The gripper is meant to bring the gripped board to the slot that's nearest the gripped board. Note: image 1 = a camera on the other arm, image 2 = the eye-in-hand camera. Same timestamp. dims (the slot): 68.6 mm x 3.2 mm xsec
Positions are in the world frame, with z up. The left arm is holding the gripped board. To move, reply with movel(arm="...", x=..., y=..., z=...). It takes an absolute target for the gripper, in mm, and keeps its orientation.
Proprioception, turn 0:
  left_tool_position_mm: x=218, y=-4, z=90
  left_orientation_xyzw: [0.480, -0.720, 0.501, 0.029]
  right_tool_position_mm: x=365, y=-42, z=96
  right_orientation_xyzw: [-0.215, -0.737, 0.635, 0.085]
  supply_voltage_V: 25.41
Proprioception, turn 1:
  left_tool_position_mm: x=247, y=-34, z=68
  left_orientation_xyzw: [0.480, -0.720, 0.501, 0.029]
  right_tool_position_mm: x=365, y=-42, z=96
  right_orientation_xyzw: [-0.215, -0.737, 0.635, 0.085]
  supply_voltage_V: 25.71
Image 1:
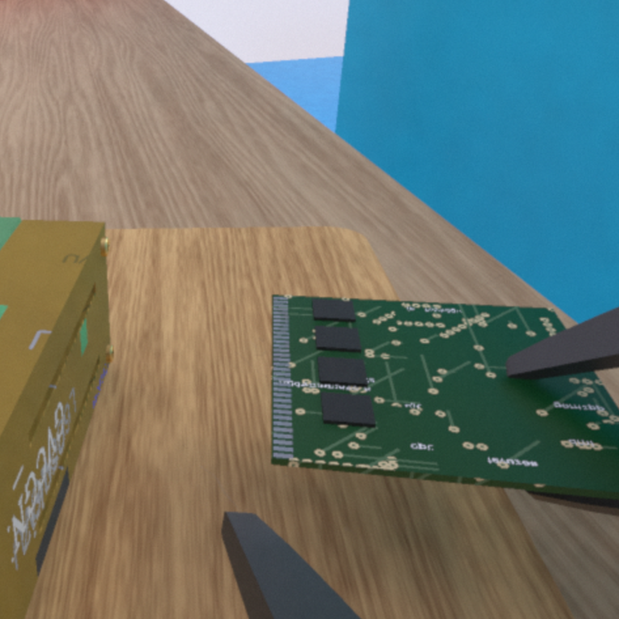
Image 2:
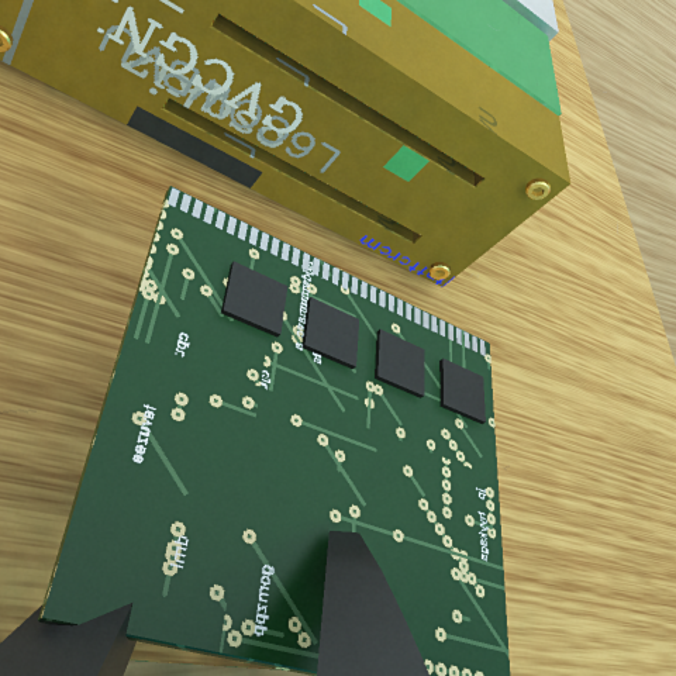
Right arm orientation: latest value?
[-0.215, -0.737, 0.635, 0.085]
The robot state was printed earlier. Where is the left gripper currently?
x=247, y=-34, z=68
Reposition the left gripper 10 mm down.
movel(arm="left", x=247, y=-34, z=58)
